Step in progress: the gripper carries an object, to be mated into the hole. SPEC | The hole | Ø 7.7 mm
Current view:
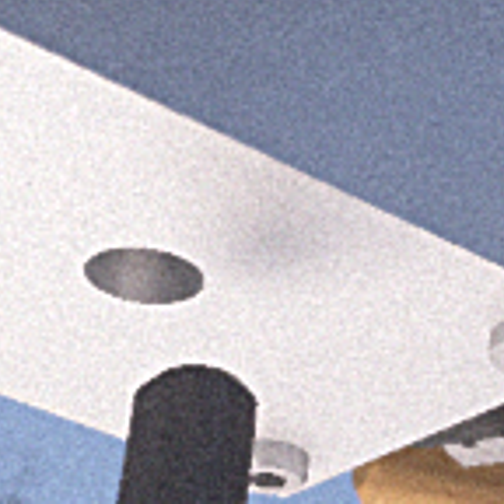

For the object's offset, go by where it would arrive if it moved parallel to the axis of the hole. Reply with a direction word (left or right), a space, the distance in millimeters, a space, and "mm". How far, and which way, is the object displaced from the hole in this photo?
right 4 mm
